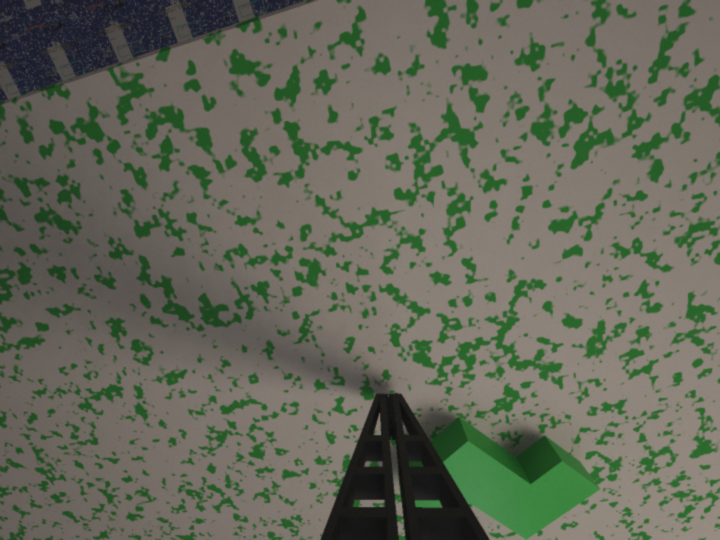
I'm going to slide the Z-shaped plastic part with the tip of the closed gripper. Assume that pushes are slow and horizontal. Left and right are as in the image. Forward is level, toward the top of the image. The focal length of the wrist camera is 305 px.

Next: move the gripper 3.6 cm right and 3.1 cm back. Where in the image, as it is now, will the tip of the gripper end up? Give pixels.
(458, 449)

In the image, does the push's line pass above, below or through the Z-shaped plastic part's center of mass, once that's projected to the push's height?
Through it

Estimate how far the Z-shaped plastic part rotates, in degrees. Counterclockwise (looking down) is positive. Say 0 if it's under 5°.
0

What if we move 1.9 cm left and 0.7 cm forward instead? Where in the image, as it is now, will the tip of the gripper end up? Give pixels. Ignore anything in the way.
(348, 386)
